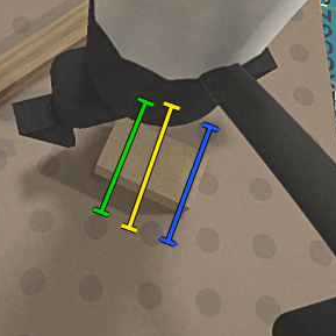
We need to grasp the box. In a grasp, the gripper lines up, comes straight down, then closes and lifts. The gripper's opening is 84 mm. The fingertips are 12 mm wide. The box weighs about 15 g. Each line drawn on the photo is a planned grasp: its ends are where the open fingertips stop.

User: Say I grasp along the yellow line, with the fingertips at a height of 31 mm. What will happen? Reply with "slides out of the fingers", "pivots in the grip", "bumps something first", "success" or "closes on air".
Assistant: closes on air
